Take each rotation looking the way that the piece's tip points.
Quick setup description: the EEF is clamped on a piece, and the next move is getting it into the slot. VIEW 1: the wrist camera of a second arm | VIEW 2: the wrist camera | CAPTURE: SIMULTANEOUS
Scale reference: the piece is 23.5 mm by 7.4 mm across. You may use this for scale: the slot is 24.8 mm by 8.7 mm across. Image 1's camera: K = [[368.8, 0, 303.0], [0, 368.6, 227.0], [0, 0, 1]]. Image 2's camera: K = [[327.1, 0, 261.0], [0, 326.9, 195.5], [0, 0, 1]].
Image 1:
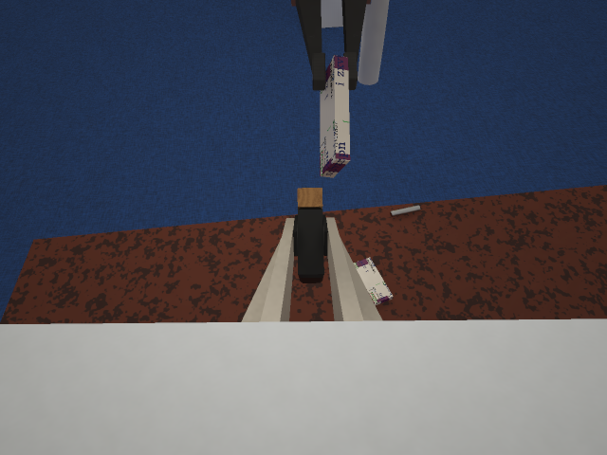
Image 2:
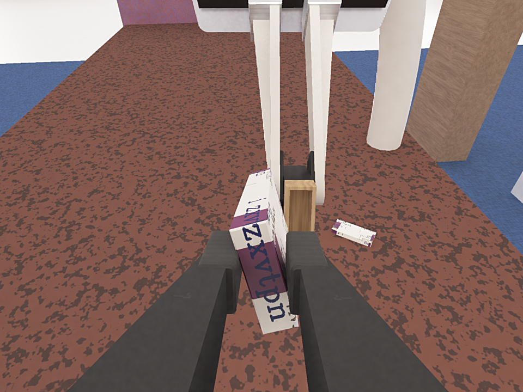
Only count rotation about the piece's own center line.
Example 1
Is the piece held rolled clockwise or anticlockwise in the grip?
anticlockwise
